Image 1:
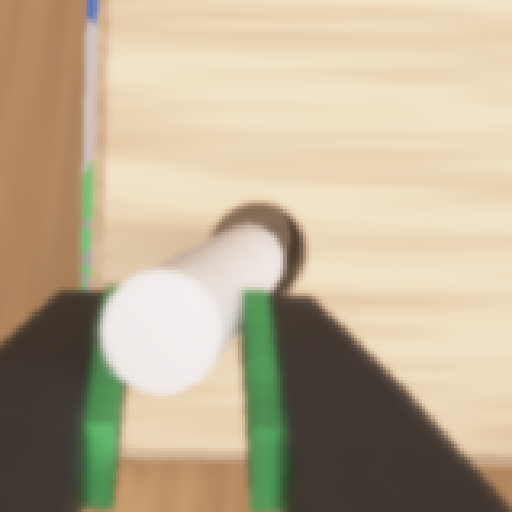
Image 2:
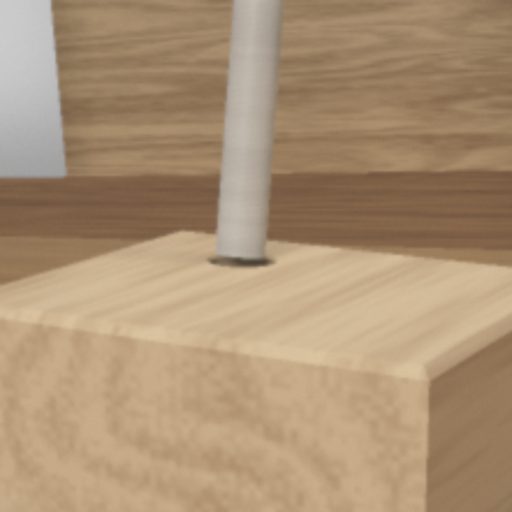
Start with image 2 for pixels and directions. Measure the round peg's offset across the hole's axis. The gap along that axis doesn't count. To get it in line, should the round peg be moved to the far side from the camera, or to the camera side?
To the camera side, 1 mm.

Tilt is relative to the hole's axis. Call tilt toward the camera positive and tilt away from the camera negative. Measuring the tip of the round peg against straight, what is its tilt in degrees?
+5.0°

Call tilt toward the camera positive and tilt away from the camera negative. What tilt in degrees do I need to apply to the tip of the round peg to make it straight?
-5.0°

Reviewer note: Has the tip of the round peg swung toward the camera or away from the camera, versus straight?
The tip has swung 5.0° toward the camera.

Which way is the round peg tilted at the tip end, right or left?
Left
